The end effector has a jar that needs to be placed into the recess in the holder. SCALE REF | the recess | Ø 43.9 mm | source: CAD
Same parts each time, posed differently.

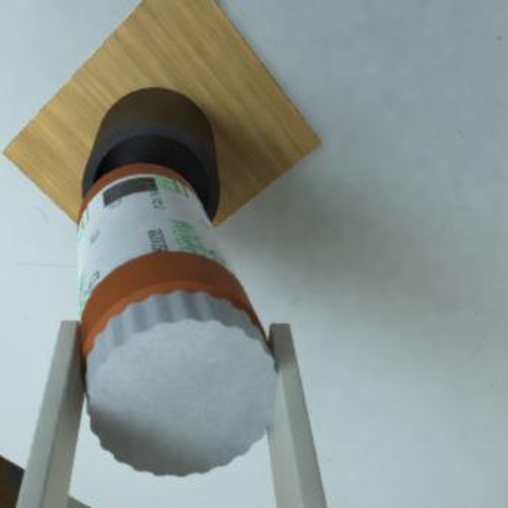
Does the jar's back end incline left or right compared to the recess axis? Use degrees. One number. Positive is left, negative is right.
-8

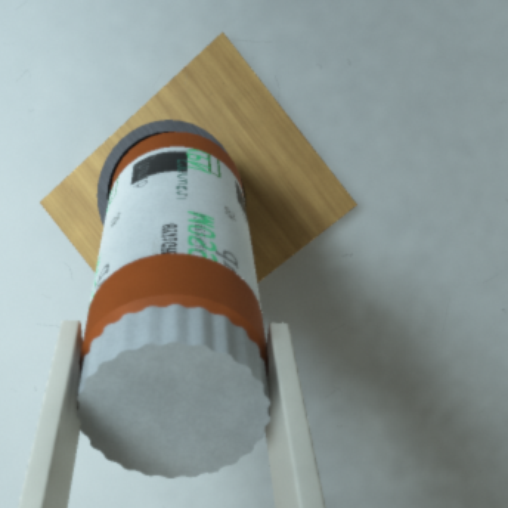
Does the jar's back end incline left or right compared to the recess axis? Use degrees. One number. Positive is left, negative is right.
-8

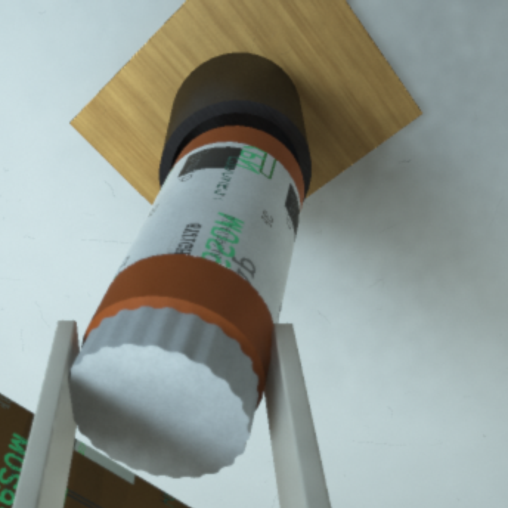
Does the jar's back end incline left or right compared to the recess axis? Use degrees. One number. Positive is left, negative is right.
+9

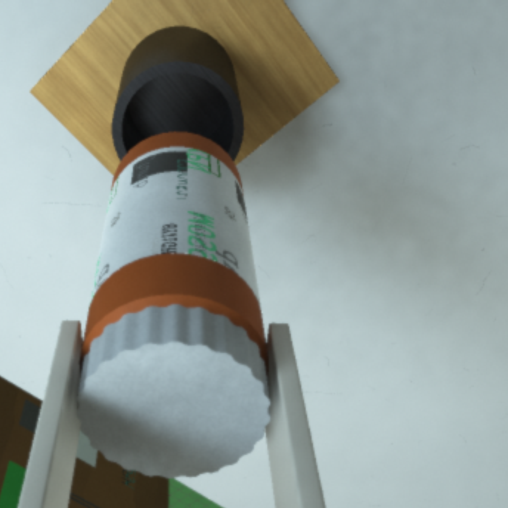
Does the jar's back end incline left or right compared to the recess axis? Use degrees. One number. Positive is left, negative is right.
0

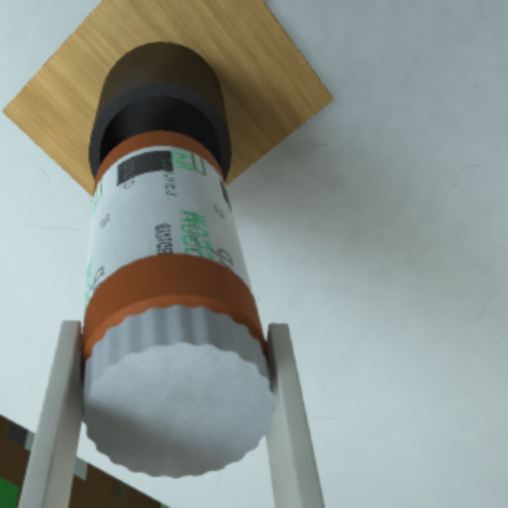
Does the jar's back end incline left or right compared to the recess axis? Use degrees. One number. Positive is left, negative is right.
-3
